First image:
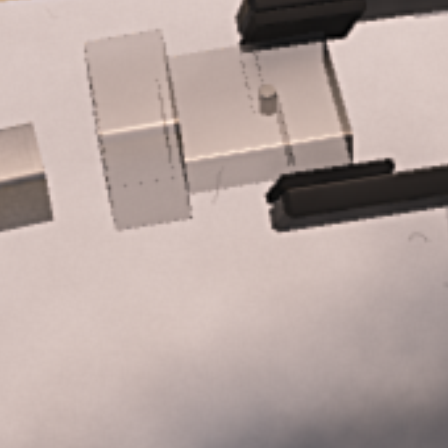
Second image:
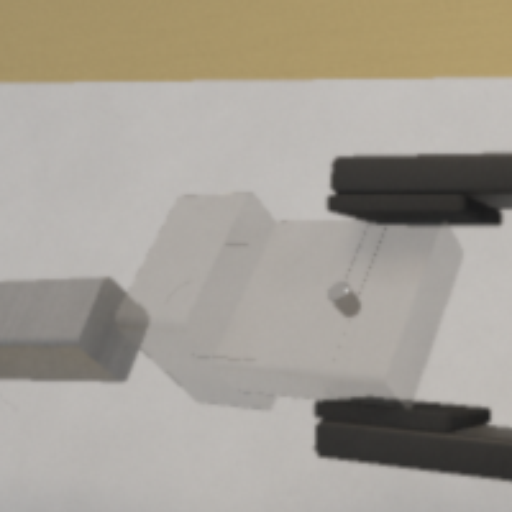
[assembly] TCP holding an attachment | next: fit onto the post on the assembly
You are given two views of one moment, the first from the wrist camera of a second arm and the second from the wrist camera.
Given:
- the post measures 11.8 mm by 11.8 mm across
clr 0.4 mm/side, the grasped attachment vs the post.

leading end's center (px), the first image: (99, 137)
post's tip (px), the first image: (43, 171)
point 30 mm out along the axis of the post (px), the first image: (230, 131)
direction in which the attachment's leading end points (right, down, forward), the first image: [-0.99, 0.16, 0.01]
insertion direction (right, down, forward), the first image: [-0.97, 0.22, -0.09]
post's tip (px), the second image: (116, 330)
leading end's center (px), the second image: (190, 300)
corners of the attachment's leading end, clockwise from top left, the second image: (180, 189), (258, 282), (201, 406), (109, 322)
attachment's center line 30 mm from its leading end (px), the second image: (370, 309)
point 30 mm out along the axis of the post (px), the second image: (297, 328)
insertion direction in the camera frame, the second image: [-0.90, 0.02, 0.43]
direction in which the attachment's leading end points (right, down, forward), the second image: [-0.86, -0.04, 0.51]
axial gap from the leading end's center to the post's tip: 10.1 mm
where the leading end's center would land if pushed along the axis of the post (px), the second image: (134, 301)
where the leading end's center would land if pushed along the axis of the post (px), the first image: (37, 150)

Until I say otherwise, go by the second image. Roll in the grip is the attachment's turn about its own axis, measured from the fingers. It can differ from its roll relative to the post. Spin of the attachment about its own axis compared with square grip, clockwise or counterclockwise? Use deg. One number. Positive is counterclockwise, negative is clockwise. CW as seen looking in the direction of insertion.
-32

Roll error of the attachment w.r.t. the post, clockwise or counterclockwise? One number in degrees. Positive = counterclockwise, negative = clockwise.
-2

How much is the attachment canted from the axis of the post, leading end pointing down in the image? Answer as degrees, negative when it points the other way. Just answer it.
-3

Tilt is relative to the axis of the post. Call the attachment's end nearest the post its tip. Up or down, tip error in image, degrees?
Up 3°

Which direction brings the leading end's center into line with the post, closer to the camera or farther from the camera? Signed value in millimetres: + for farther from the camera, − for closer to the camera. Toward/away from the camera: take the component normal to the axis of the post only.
-4.2

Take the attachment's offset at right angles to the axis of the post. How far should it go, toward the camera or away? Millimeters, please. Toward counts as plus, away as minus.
+4.2 mm

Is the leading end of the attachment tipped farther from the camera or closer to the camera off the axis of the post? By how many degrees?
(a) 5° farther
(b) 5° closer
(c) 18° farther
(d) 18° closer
a

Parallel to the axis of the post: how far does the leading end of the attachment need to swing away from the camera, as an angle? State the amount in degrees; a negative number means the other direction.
-5

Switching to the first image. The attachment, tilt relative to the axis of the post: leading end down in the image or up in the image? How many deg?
up, 3°

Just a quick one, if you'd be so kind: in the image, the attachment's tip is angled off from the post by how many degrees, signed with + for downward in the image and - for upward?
-3°

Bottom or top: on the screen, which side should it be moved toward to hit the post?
bottom

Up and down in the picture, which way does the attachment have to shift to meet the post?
Down
